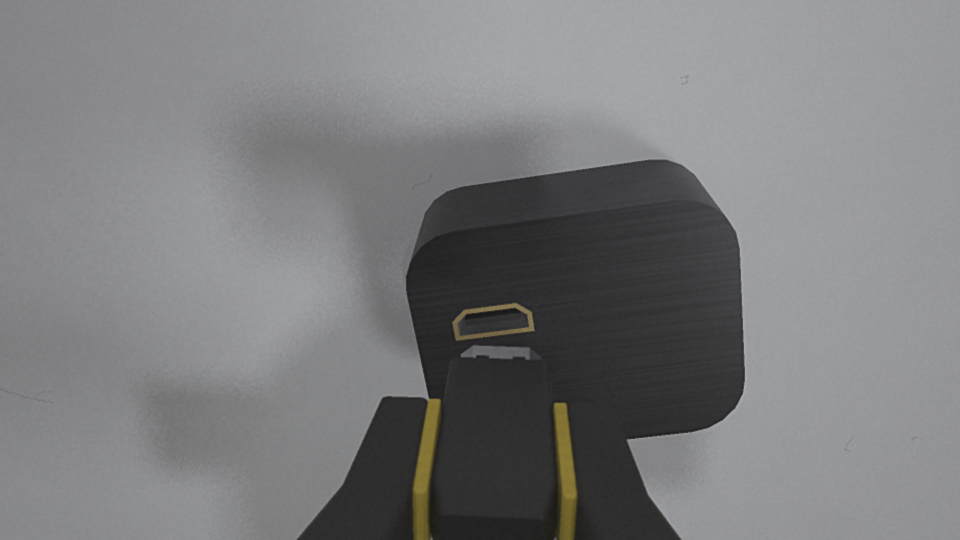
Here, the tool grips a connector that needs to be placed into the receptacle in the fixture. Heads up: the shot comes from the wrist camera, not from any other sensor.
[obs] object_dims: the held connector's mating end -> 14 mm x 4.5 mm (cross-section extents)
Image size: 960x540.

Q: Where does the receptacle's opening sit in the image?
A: (492,321)
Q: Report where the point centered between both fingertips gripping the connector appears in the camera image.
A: (496,433)
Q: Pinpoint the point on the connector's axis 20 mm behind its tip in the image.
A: (497,421)
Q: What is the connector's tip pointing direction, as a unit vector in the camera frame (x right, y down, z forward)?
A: [0.05, -0.39, 0.92]
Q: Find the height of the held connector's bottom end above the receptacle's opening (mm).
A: 21
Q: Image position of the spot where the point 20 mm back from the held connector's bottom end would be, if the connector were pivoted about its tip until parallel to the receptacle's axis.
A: (499,420)
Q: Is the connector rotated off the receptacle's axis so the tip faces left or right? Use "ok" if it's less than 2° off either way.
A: ok
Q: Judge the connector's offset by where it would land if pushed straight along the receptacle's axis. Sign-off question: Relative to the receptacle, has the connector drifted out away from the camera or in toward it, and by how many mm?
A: In toward the camera, 4 mm
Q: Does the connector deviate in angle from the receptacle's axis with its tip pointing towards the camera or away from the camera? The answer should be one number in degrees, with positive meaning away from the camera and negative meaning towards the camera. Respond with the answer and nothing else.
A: -0.2
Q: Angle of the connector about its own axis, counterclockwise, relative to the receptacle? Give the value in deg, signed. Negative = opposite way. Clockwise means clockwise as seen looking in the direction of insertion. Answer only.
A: -10.0
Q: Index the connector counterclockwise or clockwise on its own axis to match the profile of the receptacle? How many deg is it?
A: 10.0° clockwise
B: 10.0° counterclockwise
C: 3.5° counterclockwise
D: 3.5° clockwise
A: B
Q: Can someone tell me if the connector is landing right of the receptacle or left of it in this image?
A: It's landing right of it.
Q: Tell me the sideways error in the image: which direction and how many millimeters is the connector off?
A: Right, 2 mm
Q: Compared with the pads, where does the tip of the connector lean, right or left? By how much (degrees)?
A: 0.8° right
